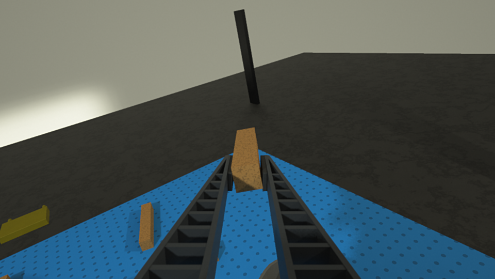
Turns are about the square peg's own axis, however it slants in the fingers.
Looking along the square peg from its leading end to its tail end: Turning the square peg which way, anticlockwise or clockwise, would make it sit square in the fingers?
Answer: anticlockwise
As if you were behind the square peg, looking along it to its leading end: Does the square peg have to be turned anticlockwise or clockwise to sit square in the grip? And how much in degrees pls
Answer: clockwise, 10.3 degrees
